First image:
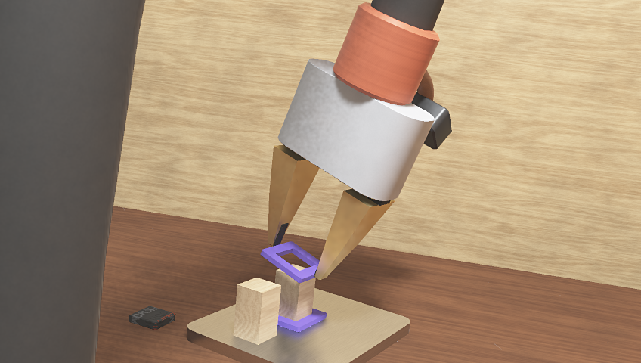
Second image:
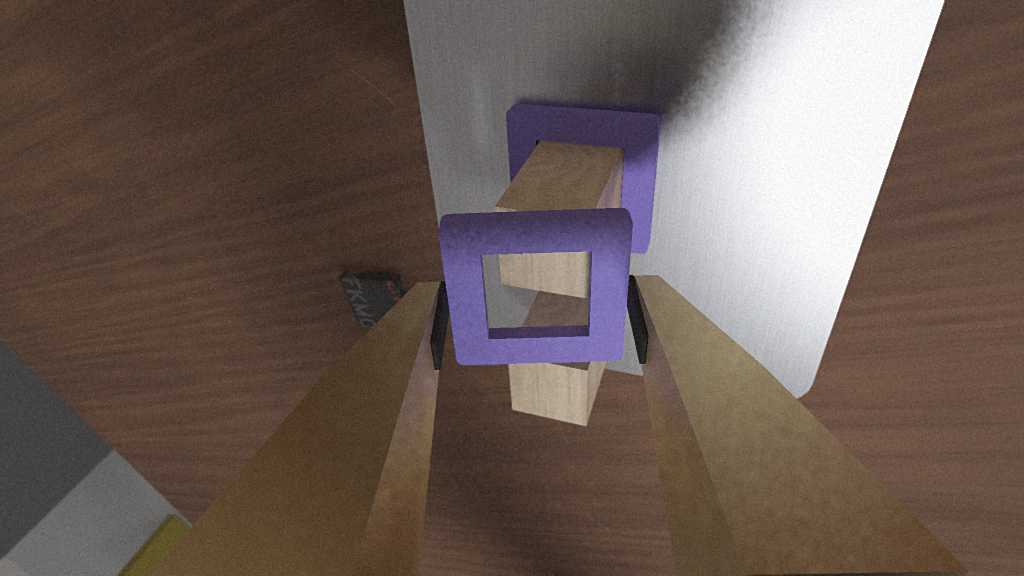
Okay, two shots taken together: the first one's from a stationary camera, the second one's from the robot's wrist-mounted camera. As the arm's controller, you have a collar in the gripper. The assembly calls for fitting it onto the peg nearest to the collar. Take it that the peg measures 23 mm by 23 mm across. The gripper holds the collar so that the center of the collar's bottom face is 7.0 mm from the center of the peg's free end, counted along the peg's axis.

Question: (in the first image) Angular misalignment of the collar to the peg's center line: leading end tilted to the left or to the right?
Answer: Left
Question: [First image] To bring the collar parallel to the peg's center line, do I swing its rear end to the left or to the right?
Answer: Left
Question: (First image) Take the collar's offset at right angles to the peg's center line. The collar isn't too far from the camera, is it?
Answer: No, it isn't.
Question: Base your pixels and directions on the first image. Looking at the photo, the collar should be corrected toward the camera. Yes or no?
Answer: No
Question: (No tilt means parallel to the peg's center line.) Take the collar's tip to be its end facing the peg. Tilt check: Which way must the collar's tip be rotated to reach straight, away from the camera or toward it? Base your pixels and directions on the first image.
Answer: The tip must be rotated 9° toward the camera.
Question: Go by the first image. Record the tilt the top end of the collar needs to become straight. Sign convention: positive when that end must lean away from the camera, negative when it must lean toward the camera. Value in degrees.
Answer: 9°
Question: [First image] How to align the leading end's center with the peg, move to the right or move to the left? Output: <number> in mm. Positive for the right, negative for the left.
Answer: +2.1
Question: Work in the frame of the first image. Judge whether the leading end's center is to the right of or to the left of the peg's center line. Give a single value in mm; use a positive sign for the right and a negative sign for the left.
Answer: -2.1
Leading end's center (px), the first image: (294, 263)
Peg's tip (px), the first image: (296, 270)
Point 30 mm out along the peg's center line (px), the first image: (300, 234)
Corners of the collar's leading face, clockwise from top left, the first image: (259, 254), (289, 245), (328, 272), (299, 283)
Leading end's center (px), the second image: (537, 286)
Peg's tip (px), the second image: (542, 253)
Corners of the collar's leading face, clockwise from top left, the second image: (439, 213), (630, 206), (620, 349), (458, 354)
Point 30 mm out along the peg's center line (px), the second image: (500, 335)
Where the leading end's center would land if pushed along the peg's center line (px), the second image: (545, 269)
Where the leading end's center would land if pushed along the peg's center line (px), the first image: (293, 272)
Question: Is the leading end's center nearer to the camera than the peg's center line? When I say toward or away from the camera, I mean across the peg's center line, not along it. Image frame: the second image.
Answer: No
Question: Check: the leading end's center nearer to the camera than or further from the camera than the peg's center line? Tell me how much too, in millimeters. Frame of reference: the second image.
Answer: 4.1 mm further
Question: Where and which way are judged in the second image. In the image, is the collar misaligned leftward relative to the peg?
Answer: No
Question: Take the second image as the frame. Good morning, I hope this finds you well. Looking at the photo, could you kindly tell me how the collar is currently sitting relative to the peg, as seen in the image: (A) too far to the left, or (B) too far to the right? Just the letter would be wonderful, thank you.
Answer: B
